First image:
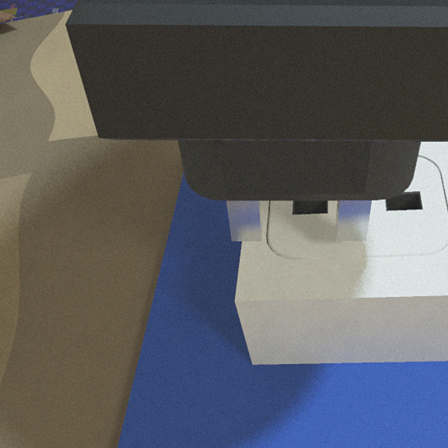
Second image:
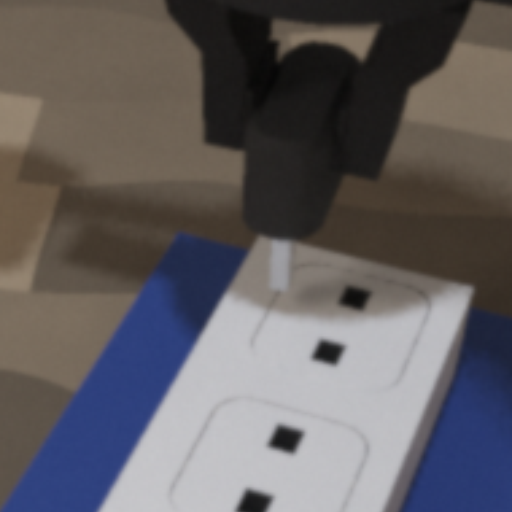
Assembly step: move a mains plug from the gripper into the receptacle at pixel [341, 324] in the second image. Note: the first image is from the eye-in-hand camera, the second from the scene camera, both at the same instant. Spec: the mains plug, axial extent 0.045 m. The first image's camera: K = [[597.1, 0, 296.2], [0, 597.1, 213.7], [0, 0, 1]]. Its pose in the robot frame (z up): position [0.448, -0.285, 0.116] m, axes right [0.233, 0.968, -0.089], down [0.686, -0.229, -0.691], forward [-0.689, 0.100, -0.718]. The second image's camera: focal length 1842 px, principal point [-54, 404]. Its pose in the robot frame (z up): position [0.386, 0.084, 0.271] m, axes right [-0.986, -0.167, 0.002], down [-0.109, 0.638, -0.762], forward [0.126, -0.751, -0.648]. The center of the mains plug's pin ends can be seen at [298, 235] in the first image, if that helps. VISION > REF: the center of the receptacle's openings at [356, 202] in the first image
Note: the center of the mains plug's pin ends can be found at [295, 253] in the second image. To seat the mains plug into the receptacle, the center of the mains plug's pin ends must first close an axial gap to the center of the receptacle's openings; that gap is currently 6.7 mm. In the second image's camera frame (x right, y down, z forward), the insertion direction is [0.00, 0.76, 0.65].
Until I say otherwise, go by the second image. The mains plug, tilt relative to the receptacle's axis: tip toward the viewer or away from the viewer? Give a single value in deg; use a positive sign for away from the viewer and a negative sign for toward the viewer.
5

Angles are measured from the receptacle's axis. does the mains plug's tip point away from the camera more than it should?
yes

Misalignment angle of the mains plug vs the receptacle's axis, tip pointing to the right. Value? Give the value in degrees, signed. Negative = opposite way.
4

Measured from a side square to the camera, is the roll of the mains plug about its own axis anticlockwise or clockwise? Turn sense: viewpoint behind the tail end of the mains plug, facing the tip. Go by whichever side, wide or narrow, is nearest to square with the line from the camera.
clockwise

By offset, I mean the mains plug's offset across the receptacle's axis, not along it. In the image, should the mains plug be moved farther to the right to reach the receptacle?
Yes

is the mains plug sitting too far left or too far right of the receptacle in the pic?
too far left

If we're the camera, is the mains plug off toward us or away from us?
away from us

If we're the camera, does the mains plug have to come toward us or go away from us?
toward us

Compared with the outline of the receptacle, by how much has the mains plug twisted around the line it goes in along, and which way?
Anticlockwise, 2°.

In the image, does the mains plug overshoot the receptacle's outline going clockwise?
No.
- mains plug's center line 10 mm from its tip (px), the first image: [299, 204]
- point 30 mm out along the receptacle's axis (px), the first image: [353, 98]
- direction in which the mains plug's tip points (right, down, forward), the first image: [0.00, 0.65, 0.76]
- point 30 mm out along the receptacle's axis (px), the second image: [361, 214]
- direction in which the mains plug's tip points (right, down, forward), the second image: [0.08, 0.72, 0.69]
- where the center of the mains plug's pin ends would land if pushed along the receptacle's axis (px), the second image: [291, 276]
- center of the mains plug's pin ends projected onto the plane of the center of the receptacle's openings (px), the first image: [301, 255]

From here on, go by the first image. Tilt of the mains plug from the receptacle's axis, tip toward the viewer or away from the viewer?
away
